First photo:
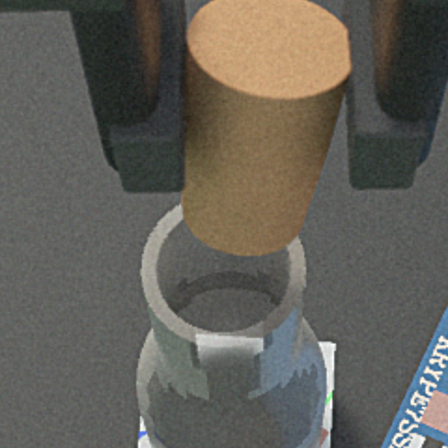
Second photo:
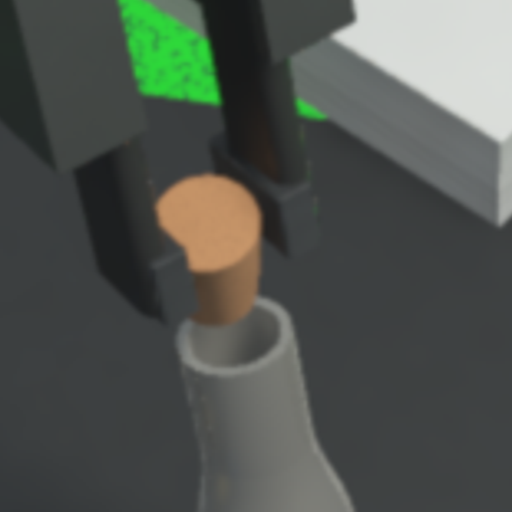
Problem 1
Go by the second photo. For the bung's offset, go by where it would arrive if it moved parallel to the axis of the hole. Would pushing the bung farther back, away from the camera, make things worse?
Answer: No
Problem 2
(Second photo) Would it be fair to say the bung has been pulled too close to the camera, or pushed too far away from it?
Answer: pulled
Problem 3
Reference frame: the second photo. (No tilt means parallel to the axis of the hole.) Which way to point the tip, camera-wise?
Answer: Toward the camera.
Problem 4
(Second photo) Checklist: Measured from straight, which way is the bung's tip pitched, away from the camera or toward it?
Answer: The tip is pitched 23° away from the camera.
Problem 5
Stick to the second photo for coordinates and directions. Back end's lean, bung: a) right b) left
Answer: a
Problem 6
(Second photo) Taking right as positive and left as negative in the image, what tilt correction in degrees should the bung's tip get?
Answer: 2°
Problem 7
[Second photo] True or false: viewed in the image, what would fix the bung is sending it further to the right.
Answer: True
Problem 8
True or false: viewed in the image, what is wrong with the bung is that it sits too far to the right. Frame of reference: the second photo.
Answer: False
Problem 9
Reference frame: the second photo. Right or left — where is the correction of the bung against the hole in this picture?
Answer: Right
